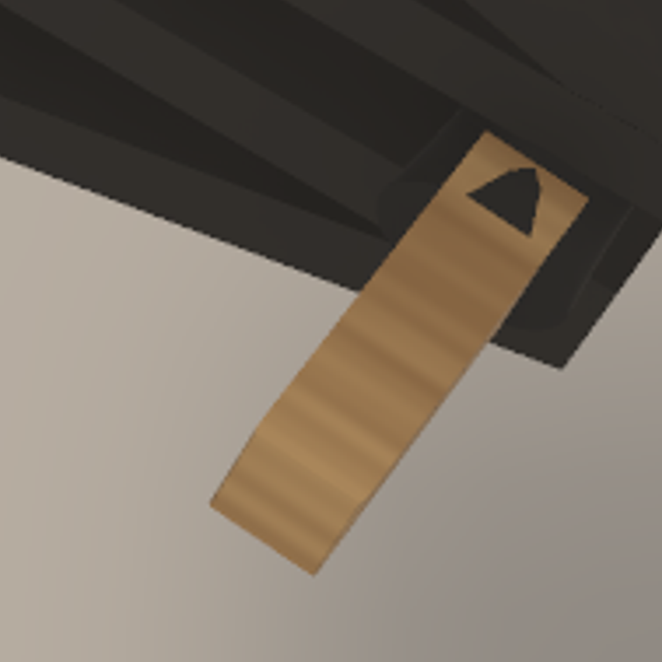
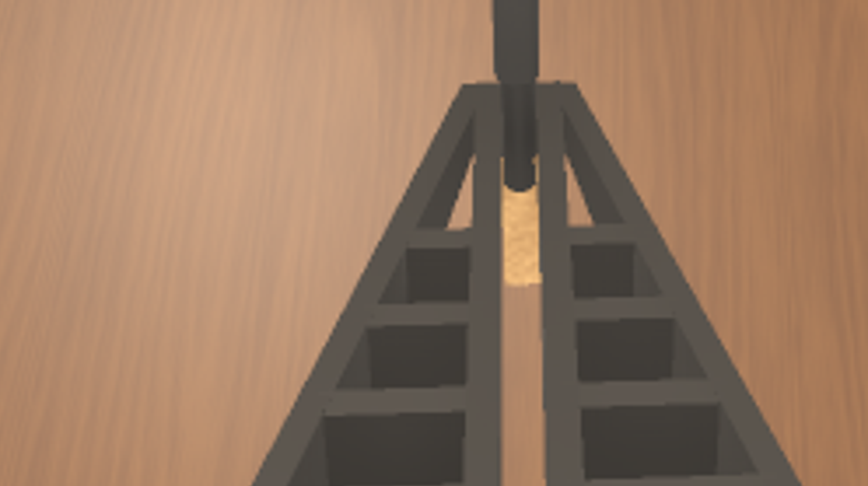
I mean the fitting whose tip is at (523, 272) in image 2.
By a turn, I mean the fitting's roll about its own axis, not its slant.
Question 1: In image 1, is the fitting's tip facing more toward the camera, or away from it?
toward
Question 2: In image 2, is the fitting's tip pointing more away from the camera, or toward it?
away
